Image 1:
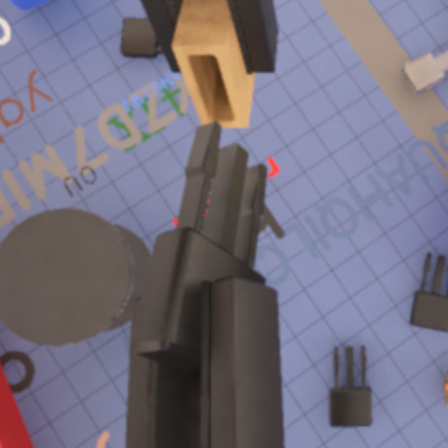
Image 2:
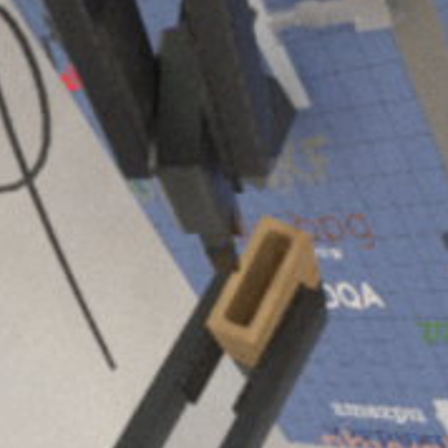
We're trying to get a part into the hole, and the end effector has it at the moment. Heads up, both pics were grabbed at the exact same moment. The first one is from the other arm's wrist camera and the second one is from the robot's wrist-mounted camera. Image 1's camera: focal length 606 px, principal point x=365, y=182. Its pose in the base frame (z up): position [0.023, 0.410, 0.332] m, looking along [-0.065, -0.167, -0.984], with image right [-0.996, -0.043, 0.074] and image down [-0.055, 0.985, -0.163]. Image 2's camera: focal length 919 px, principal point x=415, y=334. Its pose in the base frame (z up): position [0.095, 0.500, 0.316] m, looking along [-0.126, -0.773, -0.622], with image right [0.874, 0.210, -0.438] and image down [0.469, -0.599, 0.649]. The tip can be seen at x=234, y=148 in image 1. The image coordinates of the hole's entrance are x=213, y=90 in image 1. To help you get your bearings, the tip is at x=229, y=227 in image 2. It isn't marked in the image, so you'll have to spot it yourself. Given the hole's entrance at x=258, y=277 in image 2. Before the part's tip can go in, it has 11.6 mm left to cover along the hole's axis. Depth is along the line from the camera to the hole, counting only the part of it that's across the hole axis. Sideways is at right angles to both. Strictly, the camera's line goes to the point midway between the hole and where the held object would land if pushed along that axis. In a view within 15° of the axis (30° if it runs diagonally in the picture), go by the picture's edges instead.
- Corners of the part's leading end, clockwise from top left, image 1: x=196, y=126, x=216, y=120, x=268, y=168, x=249, y=172
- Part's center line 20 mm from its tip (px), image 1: x=216, y=247
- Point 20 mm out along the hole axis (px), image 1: x=196, y=177
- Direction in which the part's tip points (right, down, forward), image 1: [0.03, -0.85, 0.53]
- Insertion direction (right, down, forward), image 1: [0.00, -0.83, 0.55]
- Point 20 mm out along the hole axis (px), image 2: x=238, y=233
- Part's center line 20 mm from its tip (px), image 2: x=208, y=171
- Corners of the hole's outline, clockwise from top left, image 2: x=268, y=227, x=294, y=238, x=248, y=329, x=221, y=318
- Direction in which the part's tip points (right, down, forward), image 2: [-0.04, 0.30, 0.95]
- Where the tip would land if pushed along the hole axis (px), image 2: x=241, y=253
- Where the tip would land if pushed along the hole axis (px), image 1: x=241, y=100
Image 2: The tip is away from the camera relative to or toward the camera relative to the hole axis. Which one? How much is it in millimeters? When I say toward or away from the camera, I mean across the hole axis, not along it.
Away, 5.6 mm
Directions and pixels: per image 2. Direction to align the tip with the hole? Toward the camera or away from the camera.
Toward
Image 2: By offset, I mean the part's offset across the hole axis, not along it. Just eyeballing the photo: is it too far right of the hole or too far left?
It's too far left.
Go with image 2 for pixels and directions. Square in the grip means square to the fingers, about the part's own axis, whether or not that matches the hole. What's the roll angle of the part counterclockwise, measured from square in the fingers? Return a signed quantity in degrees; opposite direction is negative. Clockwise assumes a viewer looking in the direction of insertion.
0
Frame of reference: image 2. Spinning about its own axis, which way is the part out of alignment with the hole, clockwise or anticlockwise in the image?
It's out anticlockwise.
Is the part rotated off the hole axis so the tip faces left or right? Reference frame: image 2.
Left
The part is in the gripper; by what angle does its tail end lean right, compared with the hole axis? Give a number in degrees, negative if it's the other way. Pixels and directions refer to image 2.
+2
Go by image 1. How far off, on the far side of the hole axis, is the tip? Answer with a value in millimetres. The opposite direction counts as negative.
+1.3
